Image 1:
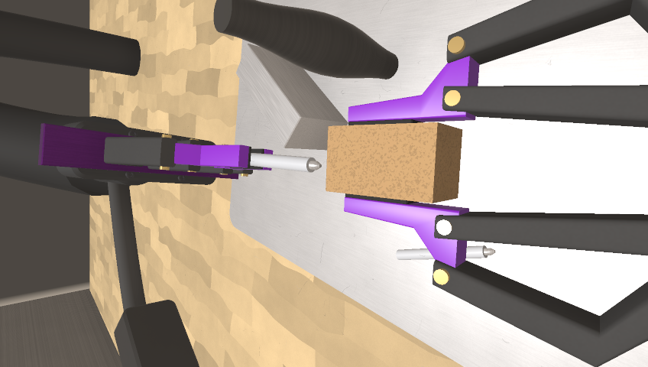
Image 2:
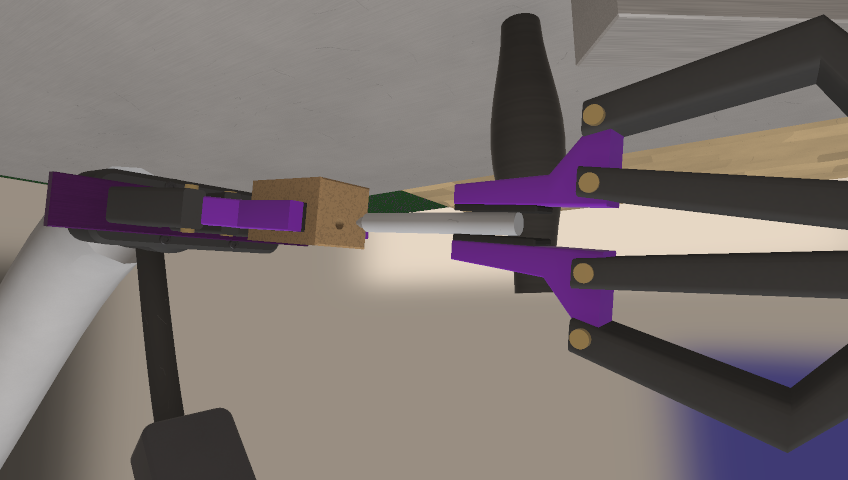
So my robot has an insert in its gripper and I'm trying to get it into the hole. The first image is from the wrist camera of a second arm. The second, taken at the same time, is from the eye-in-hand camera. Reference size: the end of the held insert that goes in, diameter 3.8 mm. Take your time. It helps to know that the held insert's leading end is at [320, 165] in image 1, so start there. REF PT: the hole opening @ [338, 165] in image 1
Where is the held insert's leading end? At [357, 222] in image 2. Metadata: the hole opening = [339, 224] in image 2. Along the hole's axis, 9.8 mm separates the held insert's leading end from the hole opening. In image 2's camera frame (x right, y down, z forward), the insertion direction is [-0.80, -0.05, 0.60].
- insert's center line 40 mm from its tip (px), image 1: [257, 159]
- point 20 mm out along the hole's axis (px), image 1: [300, 163]
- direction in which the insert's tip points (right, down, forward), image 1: [0.76, 0.10, -0.64]
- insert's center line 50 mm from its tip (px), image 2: [488, 223]
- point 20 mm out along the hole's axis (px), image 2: [380, 225]
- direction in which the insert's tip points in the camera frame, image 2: [-0.81, -0.03, 0.58]
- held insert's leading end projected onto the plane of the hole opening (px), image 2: [338, 221]
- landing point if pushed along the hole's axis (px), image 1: [339, 166]

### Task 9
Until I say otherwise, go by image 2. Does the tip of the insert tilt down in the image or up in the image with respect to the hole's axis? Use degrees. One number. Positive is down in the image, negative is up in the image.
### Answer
1

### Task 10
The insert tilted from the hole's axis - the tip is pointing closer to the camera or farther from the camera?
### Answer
closer

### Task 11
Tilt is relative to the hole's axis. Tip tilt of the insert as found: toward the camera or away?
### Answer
As found, the tip is tilted 2° toward the camera.

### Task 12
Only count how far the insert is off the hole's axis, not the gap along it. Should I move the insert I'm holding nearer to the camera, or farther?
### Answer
I should move it farther.

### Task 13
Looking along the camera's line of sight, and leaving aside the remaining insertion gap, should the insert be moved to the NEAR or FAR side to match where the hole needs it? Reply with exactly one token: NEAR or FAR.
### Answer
FAR
